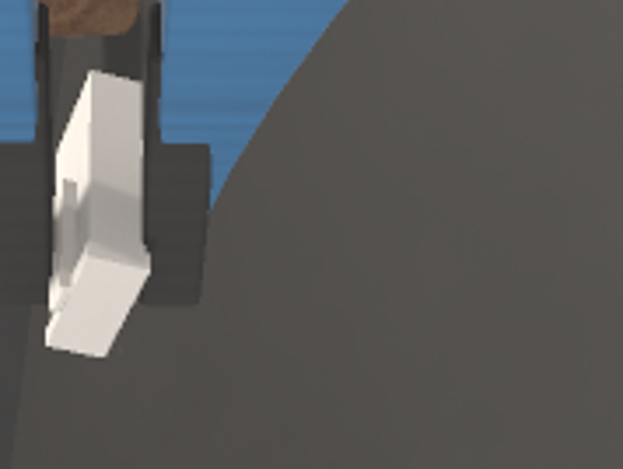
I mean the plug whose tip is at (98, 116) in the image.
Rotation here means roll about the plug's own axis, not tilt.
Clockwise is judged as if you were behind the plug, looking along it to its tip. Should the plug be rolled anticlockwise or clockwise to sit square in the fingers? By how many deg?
17.8° anticlockwise
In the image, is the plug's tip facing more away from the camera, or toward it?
away
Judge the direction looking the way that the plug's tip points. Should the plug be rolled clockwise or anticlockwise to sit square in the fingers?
anticlockwise
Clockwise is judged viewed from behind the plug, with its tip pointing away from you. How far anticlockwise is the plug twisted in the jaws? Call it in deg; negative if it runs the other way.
-17.8
